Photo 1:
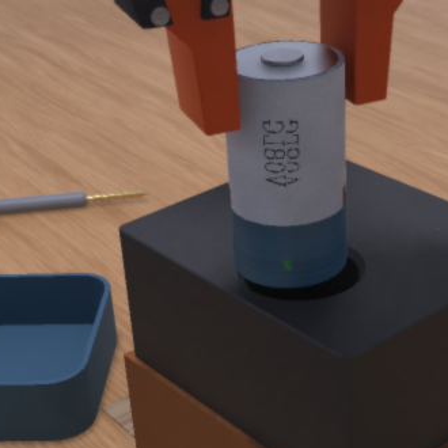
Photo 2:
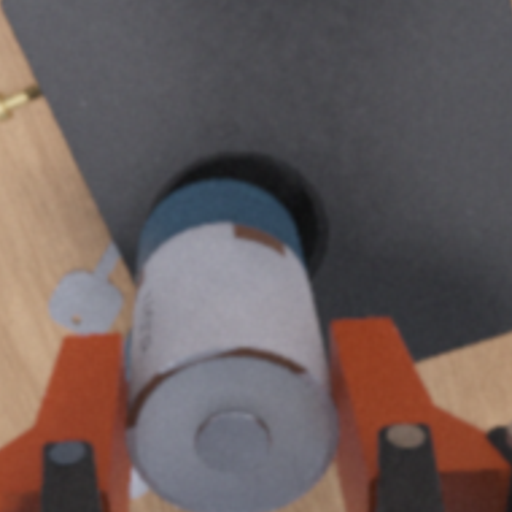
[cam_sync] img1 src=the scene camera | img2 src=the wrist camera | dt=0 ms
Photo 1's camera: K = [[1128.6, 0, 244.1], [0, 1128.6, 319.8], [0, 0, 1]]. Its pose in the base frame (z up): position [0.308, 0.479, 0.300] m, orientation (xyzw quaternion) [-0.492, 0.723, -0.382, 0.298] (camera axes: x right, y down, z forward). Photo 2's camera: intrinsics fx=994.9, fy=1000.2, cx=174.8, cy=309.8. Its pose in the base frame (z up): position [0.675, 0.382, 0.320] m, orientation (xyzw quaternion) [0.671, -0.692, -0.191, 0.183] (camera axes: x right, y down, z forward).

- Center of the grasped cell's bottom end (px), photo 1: (290, 260)
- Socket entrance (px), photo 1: (301, 267)
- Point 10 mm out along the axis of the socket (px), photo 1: (300, 237)
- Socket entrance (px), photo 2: (236, 238)
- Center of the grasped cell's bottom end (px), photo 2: (218, 253)
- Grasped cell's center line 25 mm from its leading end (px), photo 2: (223, 316)
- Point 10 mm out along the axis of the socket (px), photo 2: (239, 260)
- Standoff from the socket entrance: 4.1 mm
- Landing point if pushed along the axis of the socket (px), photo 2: (217, 244)
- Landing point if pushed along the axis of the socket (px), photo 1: (290, 272)
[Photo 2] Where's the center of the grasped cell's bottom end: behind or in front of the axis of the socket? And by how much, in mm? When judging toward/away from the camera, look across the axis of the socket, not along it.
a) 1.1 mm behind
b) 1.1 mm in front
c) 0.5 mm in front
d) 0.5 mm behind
a
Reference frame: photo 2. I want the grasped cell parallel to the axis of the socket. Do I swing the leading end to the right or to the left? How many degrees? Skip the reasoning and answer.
0°
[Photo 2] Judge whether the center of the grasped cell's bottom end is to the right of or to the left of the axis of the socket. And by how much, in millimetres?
Left, 4.0 mm
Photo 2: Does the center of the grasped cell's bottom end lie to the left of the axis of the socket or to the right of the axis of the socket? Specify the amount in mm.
Left, 4.0 mm
